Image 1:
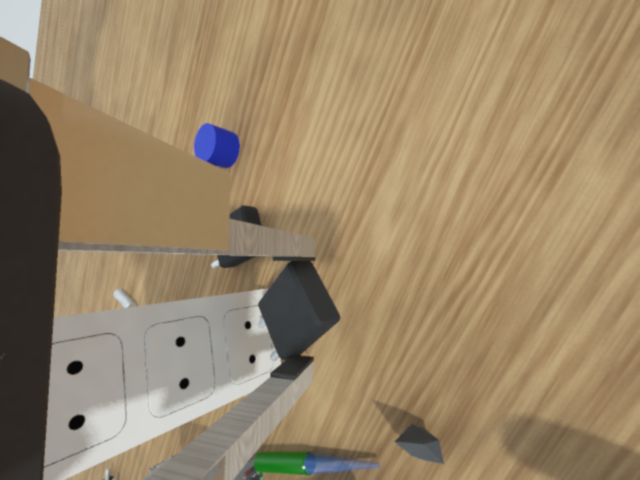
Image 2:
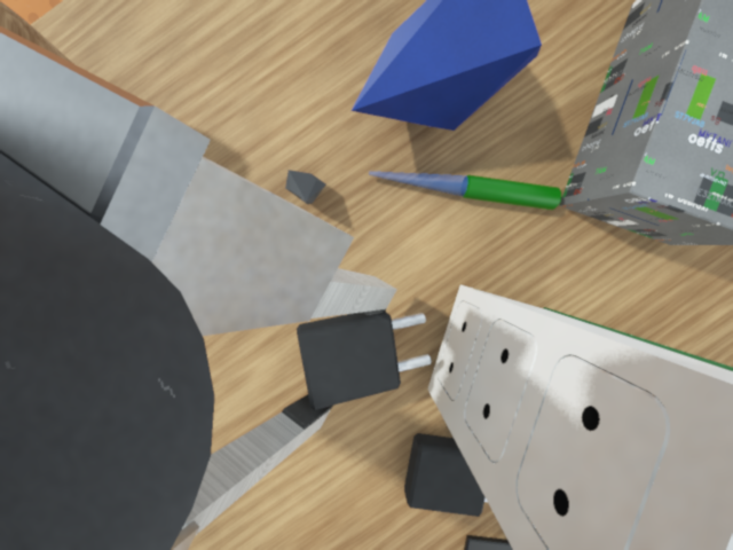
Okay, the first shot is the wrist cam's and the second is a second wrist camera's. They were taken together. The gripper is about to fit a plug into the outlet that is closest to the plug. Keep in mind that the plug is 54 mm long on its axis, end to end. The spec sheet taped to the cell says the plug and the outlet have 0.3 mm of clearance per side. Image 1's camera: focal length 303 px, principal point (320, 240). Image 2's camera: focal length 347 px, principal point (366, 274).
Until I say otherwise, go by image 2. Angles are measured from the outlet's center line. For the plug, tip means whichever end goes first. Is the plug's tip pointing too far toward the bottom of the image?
No

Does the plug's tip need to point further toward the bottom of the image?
Yes

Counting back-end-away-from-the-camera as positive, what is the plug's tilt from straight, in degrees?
-6 degrees

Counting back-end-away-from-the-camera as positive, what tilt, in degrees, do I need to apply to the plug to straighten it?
6 degrees

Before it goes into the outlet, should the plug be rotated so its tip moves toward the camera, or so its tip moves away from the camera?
It should be rotated so its tip moves toward the camera.
